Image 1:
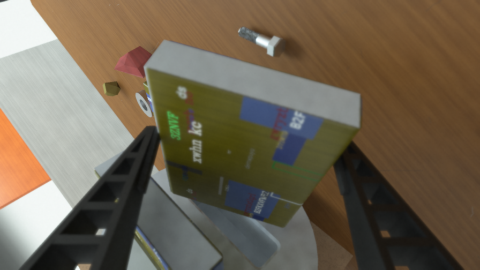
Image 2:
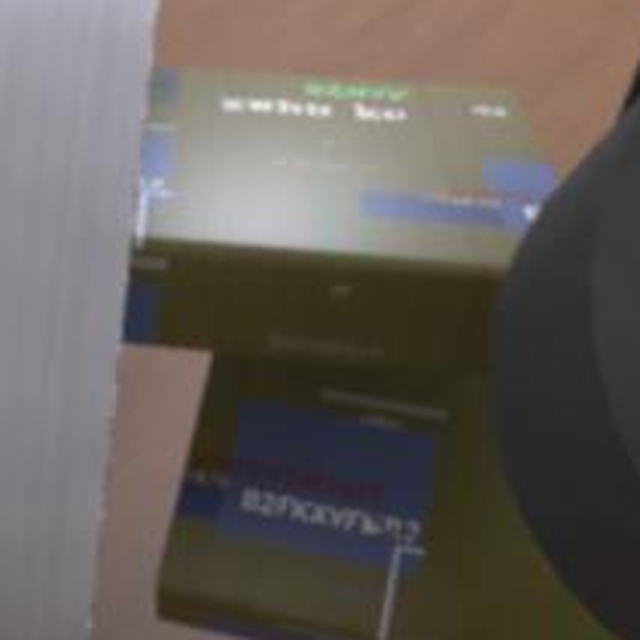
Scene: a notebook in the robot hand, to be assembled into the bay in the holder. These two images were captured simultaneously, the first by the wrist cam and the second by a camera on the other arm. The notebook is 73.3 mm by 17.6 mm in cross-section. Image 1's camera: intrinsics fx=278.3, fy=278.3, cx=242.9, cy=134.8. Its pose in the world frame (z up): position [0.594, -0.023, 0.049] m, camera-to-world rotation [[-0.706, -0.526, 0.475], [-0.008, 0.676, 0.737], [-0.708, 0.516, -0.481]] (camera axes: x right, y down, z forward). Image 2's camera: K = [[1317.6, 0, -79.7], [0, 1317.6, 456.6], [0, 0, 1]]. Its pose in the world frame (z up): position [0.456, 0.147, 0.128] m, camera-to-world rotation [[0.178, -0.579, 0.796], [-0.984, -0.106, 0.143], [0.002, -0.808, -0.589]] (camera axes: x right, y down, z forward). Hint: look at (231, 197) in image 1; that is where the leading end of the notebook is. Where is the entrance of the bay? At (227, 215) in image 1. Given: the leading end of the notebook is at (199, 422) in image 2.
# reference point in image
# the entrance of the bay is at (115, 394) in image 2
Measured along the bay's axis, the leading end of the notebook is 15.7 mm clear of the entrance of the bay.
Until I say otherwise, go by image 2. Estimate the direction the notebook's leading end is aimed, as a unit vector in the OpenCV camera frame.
[-0.94, -0.20, 0.27]

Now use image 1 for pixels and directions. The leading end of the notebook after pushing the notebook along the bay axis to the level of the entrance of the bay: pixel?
(231, 209)

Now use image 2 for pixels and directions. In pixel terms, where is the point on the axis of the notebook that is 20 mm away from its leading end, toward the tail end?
(310, 443)

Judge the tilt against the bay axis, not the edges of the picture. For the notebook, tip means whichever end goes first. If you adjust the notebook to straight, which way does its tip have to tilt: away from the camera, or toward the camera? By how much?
Toward the camera, 7.9 degrees

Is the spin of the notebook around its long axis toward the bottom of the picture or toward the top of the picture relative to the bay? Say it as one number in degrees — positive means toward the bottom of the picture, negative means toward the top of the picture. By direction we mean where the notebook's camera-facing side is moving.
30.3

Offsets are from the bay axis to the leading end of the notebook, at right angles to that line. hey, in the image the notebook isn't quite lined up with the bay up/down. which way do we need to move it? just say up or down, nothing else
up

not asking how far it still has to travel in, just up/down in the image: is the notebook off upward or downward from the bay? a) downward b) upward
a

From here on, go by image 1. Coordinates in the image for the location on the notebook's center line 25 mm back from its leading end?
(235, 179)

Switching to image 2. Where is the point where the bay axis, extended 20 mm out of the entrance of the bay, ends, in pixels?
(226, 405)

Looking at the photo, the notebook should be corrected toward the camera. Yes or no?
Yes

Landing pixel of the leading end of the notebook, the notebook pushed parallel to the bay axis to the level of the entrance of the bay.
(113, 413)

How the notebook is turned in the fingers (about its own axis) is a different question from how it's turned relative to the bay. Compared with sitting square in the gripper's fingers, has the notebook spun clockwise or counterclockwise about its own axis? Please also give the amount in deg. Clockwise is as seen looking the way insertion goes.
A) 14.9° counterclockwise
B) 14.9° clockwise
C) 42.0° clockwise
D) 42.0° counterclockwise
B

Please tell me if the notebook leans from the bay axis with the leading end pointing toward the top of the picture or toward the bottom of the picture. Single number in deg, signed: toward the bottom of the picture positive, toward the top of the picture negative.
-5.0

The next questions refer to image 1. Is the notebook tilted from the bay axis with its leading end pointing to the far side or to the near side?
far side
